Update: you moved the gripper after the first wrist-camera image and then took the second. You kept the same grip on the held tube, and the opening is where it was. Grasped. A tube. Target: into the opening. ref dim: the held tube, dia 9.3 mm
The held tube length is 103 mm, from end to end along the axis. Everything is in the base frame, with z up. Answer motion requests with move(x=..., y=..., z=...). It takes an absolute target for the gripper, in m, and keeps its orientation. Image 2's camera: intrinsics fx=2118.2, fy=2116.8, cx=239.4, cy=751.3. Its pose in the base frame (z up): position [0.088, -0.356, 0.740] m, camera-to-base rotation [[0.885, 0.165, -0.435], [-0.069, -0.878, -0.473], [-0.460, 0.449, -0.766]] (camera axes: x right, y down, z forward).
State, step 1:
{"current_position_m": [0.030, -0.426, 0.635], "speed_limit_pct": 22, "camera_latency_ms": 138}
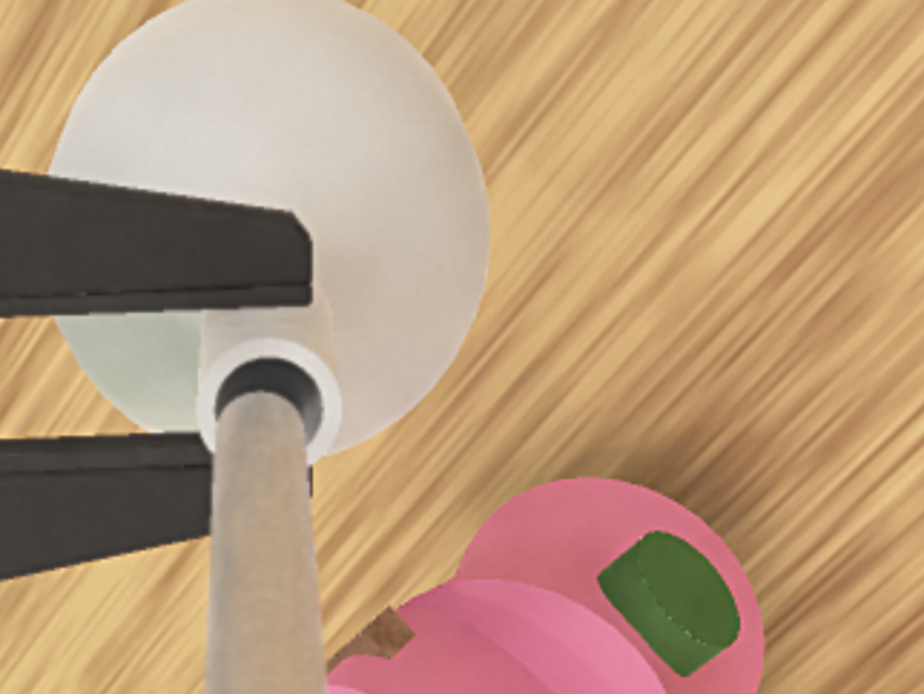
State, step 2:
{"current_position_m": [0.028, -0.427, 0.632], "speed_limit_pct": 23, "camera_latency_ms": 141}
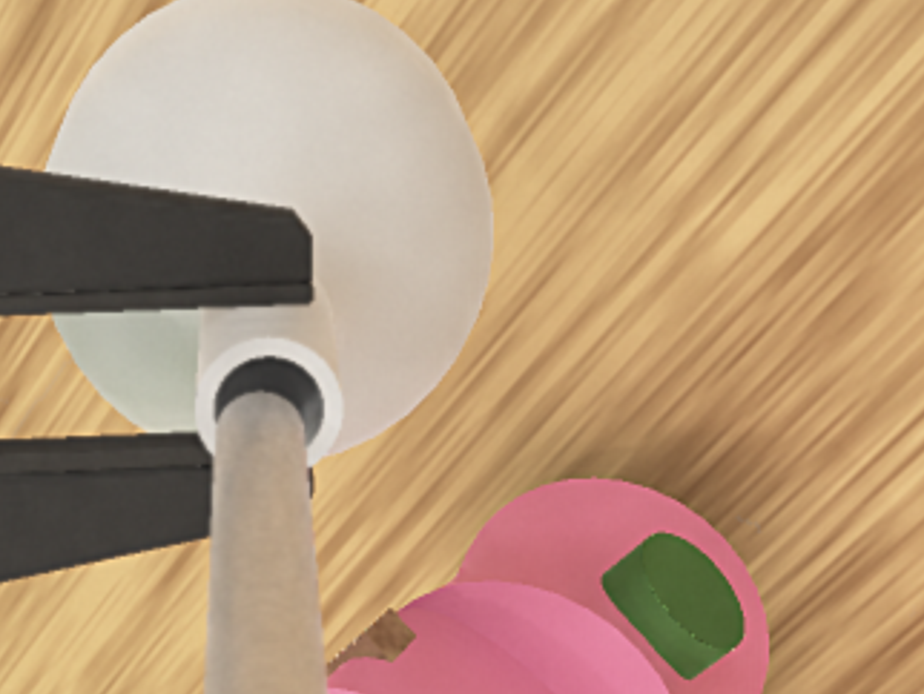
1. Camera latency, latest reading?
141 ms
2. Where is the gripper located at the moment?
[0.028, -0.427, 0.632]
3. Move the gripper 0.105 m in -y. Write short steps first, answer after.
Now at [0.028, -0.427, 0.632]
Move by [0.000, -0.105, 0.000]
x: 0.028 + 0.000 = 0.028
y: -0.427 - 0.105 = -0.532
z: 0.632 + 0.000 = 0.632
So: move(x=0.028, y=-0.532, z=0.632)
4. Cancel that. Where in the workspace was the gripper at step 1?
[0.030, -0.426, 0.635]
